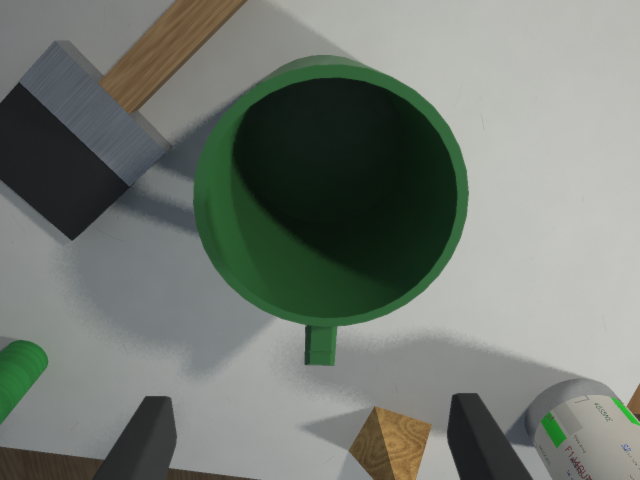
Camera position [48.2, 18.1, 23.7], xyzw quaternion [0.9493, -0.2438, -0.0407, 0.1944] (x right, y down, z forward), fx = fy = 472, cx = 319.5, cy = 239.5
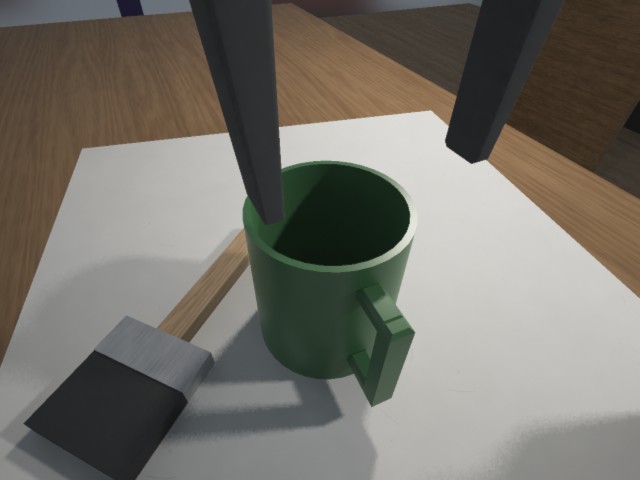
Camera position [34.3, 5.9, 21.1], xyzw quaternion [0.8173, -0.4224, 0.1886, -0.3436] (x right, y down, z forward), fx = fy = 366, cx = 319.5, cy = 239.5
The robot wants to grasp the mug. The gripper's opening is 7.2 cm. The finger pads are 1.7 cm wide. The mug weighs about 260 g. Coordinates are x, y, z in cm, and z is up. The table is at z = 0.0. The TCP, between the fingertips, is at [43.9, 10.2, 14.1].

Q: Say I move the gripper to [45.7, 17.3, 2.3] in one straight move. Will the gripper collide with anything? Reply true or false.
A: true

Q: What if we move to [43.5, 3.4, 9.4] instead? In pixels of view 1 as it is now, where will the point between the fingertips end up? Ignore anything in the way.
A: [384, 447]

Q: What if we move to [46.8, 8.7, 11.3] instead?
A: [416, 346]

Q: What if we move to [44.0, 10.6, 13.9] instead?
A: [308, 398]

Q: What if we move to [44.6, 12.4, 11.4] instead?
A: [295, 286]

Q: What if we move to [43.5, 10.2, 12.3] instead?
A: [300, 377]

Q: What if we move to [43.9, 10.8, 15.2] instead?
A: [298, 429]
